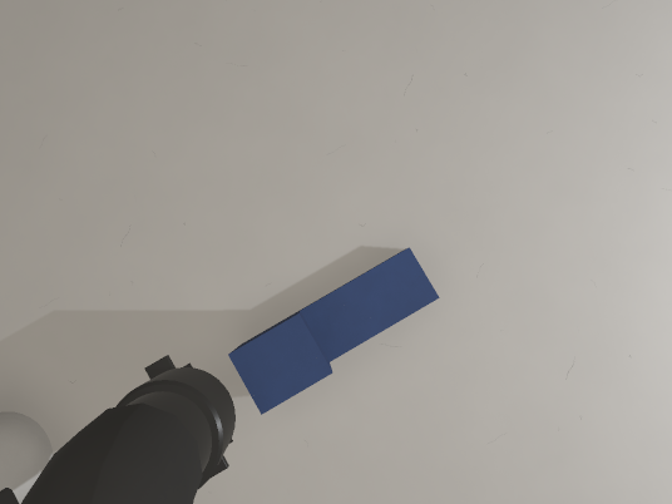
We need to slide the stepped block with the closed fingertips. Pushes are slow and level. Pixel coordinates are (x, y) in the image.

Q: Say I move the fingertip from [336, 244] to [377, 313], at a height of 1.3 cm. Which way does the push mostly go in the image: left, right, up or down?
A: down

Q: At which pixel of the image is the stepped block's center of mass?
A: [310, 339]

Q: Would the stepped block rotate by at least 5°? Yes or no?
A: Yes
